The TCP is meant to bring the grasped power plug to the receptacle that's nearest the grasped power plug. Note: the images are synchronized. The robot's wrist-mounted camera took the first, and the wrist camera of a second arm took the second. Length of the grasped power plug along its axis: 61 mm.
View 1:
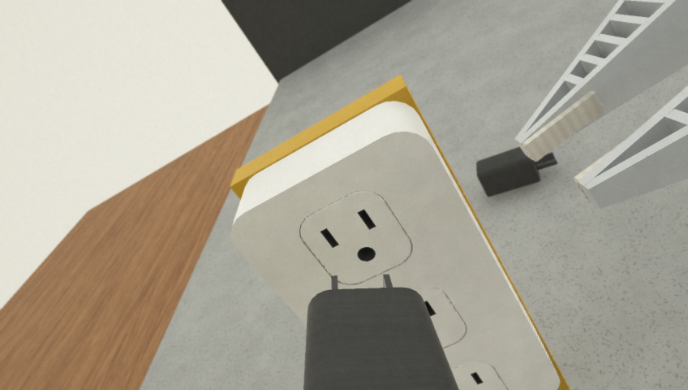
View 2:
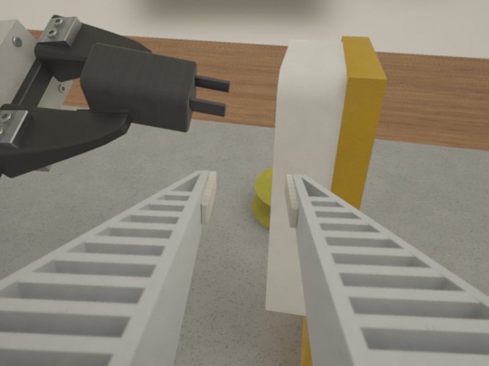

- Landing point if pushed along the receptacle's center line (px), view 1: (355, 241)
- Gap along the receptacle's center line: 26 mm
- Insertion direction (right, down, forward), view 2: [0.98, 0.10, -0.15]
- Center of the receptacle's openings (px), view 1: (356, 241)
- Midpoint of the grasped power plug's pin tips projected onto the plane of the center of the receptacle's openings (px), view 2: (282, 109)
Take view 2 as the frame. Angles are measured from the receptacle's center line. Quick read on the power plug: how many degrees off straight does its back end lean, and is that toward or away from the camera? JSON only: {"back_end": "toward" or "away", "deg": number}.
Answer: {"back_end": "toward", "deg": 11}
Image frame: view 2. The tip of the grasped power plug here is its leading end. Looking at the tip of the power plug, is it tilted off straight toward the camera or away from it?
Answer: Away
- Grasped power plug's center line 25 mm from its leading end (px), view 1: (369, 371)
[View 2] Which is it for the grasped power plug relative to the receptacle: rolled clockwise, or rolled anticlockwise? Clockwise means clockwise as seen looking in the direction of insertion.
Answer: Clockwise
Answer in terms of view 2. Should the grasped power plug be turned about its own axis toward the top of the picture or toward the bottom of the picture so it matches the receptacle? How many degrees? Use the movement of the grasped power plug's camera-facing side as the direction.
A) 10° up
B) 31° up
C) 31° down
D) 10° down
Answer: B
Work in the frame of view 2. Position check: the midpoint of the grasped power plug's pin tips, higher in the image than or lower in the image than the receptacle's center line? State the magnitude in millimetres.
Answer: 0 mm
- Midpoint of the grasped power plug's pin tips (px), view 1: (359, 303)
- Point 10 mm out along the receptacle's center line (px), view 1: (358, 262)
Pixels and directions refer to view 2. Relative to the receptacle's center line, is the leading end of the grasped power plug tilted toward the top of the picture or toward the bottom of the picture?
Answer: Down
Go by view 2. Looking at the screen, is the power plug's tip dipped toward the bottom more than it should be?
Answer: Yes
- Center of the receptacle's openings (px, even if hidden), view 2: (282, 109)
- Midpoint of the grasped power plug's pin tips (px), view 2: (226, 105)
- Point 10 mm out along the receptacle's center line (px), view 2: (260, 107)
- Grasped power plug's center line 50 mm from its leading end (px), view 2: (118, 84)
